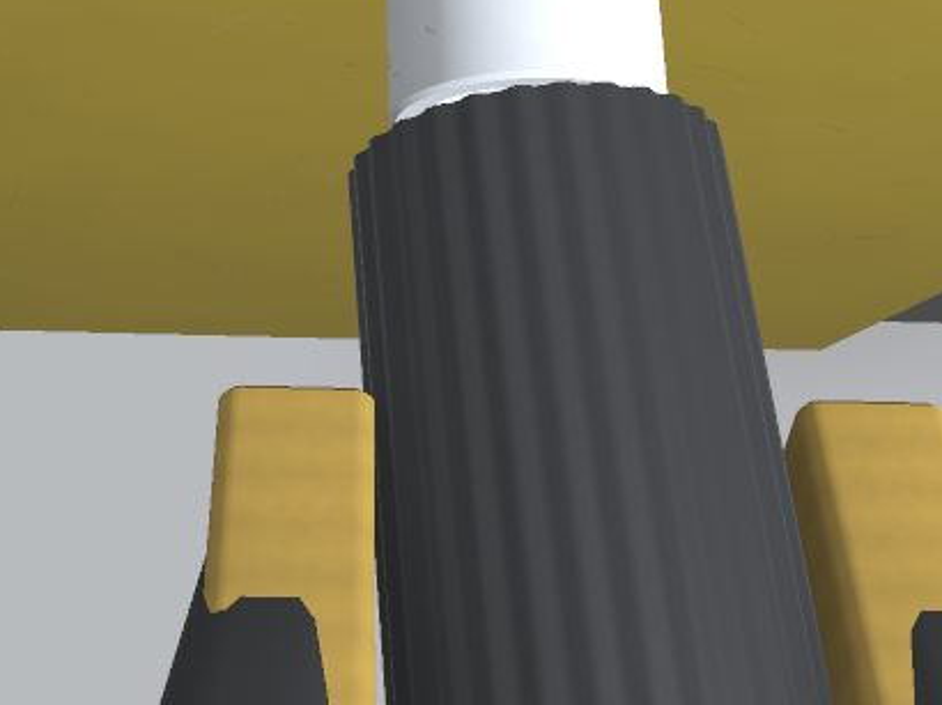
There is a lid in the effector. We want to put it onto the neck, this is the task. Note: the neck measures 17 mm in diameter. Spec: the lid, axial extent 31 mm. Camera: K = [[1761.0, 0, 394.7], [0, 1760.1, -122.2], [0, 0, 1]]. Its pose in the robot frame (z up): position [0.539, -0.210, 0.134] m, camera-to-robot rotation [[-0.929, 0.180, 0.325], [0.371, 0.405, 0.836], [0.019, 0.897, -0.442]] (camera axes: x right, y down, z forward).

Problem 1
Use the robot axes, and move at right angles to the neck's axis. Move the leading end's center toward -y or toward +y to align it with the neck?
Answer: +y
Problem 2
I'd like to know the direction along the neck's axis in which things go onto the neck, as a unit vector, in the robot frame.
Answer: [0.00, 0.00, -1.00]
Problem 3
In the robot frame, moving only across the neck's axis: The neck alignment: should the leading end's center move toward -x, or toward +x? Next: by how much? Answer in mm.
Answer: 1 mm +x
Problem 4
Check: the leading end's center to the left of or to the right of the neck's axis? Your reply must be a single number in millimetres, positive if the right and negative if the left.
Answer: 0
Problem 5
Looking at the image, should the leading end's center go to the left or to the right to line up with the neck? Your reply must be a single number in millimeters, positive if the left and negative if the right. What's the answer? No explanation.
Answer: 0
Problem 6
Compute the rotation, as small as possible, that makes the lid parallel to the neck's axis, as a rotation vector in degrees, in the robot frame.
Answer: [-5, 6, 0]
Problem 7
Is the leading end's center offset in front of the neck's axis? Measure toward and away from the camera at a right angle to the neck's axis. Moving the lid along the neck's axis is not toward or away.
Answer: Yes
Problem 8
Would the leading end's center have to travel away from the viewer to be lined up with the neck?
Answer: Yes
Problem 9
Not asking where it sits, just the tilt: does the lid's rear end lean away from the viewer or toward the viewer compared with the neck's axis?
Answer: Toward
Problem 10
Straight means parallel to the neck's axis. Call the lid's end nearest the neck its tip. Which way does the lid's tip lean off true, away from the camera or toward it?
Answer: Away
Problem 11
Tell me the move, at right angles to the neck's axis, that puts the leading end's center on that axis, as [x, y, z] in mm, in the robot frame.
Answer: [1.0, 2.6, 0.0]
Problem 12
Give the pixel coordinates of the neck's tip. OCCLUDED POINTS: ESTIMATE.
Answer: (528, 123)
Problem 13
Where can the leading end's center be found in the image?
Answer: (534, 165)
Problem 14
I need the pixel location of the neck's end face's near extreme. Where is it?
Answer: (525, 76)
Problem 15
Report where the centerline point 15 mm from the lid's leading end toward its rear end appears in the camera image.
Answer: (568, 423)
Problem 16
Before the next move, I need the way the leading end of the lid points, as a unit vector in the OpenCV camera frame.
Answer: [-0.08, -0.84, 0.54]
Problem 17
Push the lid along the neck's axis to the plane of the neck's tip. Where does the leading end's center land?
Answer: (531, 108)
